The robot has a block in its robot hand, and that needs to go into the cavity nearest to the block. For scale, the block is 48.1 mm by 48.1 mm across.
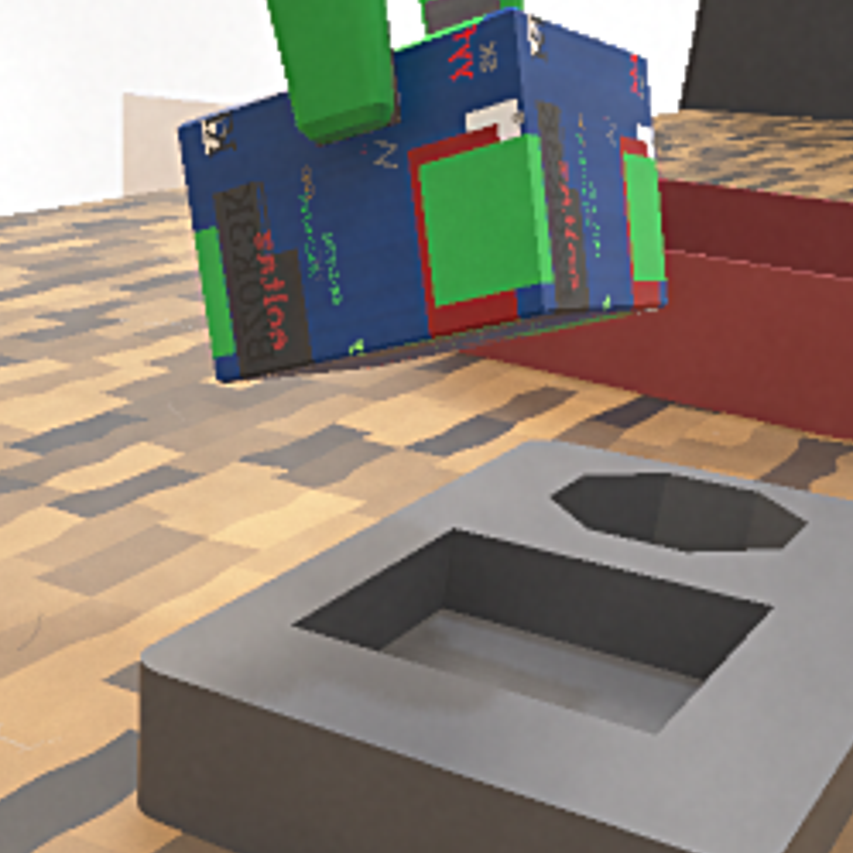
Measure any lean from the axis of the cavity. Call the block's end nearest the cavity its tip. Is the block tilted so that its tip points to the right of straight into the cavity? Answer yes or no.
yes
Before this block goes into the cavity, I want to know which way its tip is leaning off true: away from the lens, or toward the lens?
Toward the lens
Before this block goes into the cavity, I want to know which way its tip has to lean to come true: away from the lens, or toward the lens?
Away from the lens
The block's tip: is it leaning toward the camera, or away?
toward
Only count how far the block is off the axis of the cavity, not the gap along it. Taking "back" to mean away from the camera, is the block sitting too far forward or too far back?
too far back
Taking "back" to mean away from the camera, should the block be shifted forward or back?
forward
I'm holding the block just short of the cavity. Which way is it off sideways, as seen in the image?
Left.
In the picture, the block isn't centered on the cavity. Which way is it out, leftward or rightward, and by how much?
Leftward, 19.1 mm
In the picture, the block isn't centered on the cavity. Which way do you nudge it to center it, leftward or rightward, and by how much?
Rightward, 19.1 mm
